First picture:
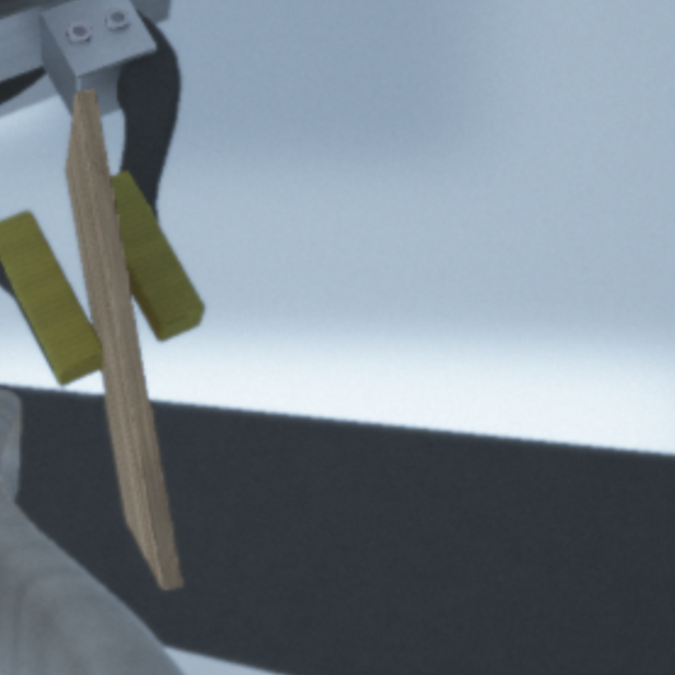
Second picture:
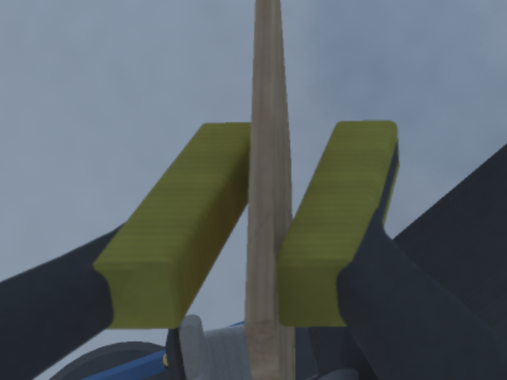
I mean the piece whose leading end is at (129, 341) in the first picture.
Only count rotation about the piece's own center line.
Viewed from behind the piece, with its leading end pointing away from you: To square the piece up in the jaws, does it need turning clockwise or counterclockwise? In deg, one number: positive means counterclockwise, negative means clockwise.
-14
